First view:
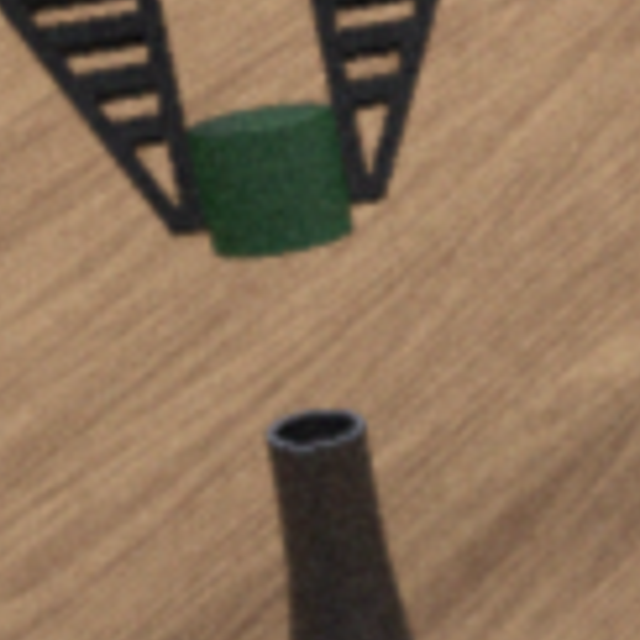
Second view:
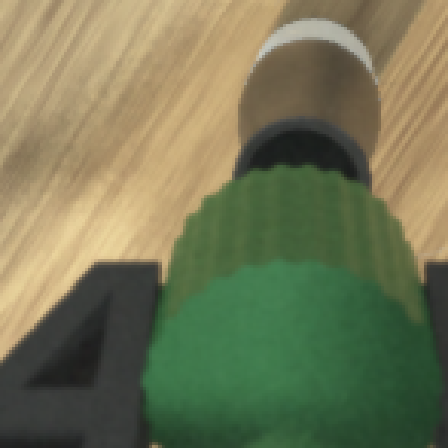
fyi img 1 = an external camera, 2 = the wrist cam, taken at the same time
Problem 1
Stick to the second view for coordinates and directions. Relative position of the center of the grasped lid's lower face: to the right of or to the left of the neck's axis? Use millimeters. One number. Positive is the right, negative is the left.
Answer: 0.0
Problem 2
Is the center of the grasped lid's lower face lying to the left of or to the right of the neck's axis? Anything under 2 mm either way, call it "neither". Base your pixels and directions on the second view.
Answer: neither
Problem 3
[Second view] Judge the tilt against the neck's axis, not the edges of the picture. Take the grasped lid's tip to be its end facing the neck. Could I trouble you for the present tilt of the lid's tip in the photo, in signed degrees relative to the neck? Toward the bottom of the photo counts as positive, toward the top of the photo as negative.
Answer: -9°
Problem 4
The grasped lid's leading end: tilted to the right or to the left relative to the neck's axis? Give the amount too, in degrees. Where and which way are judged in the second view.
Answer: left, 2°
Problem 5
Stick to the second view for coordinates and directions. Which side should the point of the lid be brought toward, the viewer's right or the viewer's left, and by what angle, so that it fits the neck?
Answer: The viewer's right, 2°
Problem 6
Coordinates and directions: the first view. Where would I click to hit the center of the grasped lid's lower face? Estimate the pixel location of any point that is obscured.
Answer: (284, 241)
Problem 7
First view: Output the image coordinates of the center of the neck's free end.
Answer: (315, 427)
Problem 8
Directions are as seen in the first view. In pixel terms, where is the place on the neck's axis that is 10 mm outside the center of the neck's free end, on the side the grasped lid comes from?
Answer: (304, 361)
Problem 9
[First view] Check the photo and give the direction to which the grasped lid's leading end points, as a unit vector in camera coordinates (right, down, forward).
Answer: [0.14, 0.91, 0.38]
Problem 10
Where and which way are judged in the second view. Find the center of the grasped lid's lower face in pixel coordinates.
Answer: (292, 282)
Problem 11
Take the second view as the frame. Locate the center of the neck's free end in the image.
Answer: (301, 187)
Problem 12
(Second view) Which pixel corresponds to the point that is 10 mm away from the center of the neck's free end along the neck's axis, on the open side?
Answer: (298, 210)
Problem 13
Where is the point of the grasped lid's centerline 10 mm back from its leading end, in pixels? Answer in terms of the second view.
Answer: (292, 345)
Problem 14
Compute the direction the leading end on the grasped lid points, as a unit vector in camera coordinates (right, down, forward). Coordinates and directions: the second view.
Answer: [0.00, -0.23, 0.97]
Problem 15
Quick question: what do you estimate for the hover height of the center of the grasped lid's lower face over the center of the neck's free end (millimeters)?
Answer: 27.1 mm
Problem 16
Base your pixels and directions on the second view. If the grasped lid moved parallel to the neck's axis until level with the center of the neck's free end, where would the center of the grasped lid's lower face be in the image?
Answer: (301, 202)
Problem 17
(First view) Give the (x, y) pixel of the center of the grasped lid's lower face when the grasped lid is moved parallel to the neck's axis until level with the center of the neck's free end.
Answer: (314, 423)
